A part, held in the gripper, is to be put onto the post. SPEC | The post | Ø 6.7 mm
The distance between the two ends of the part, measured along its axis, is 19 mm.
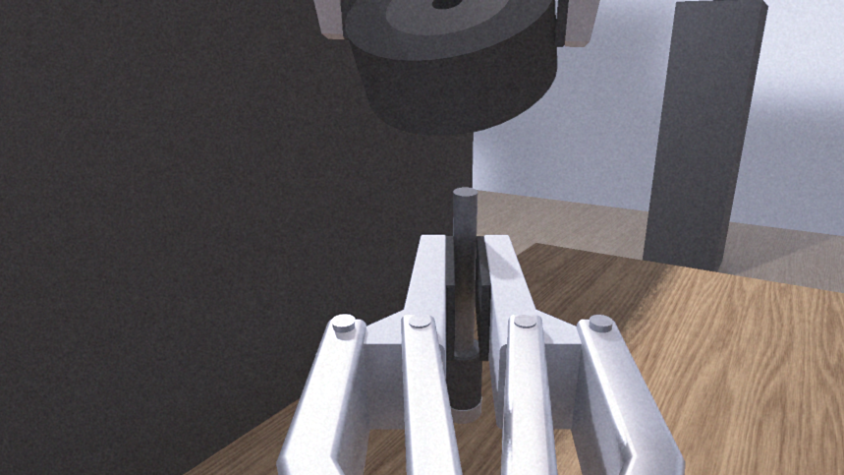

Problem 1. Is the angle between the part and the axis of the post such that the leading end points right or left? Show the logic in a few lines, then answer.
Leading end at x=460, y=78
10 mm back along its center line: x=454, y=39
If it were straight, that would be at x=461, y=33
The difference has a component of 7.0 px left
At about 4.27 px/mm, that's 7.0 / 4.27 = 1.6 mm
Its tail end leans asin(1.6 / 10) = 9° that way, so its leading end points right
So: Right
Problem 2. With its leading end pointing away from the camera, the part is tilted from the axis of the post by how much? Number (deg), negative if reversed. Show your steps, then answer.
If it were straight, the part would be seen about 80° from end-on
It's seen about 59° from end-on
Its tail end leans 80 - 59 = 21° toward the camera, so its leading end points away from the camera
So: 21
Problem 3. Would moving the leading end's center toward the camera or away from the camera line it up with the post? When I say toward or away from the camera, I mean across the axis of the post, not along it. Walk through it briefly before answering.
Leading end at x=460, y=78, post at x=465, y=191
Gap along the axis ≈ 29.9 mm
Pushed straight on, it lands at x=459, y=193
Its miss has a component of 1.7 px toward the camera
Scale that way ≈ 1.33 px/mm
Offset = 1.7 / 1.33 = 1.3 mm
So: Away
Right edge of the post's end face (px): x=477, y=191
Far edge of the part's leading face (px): x=456, y=30
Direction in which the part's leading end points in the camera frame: [0.17, 0.62, 0.76]
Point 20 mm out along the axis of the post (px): x=466, y=117
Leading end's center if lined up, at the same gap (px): x=467, y=77
